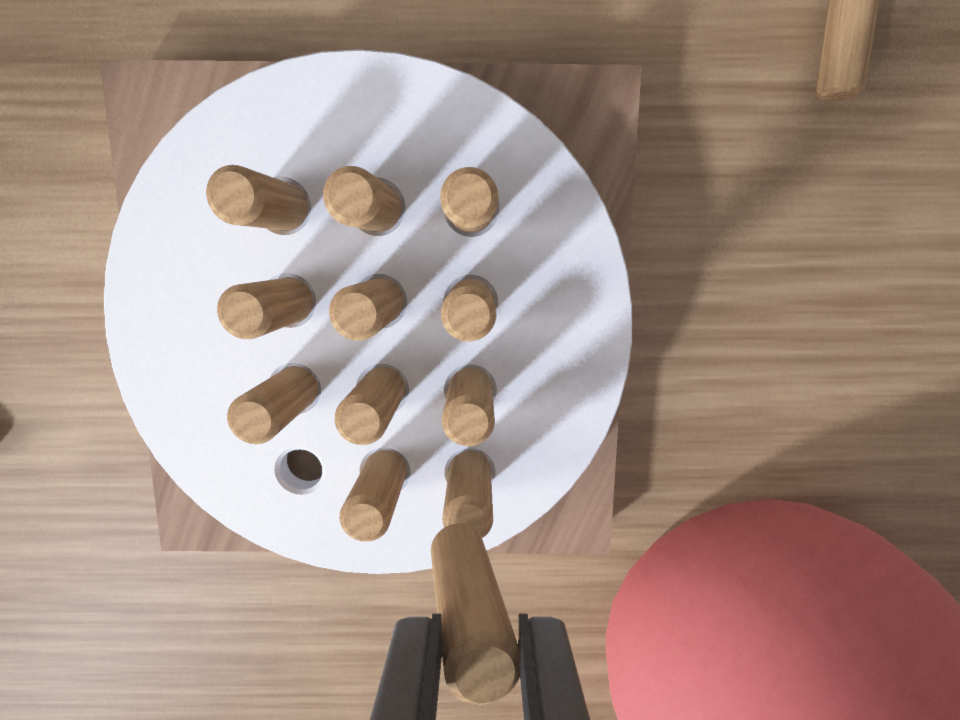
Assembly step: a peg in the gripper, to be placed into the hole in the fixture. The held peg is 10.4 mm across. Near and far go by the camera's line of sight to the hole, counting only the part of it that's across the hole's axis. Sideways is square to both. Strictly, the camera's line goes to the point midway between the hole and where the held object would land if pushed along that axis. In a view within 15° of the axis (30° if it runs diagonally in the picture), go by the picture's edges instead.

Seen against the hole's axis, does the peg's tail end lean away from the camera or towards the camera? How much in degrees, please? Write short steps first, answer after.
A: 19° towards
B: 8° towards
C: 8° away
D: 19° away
Tip at (456, 546)
30 mm back along its center line: (478, 643)
If it were straight, that would be at (447, 663)
The difference has a component of 27.6 px towards the camera
At about 6.3 px/mm, that's 27.6 / 6.3 = 4.4 mm
Its tail end leans asin(4.4 / 30) = 8° that way, so its tip points away from the camera
=> B
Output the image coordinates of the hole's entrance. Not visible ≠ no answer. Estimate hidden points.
(299, 471)
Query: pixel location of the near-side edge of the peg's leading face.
(464, 528)
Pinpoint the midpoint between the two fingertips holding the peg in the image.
(479, 633)
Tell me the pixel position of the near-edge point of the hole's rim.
(307, 452)
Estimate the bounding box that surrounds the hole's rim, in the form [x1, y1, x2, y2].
[278, 450, 321, 491]
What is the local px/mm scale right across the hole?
4.1
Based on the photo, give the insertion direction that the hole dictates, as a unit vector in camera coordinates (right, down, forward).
[0.00, -0.20, 0.98]
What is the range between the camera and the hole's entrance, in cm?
13.9 cm
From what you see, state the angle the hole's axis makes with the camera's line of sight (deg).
30°
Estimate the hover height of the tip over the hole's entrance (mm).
27.0 mm
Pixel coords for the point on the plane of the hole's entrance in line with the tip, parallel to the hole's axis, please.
(461, 485)
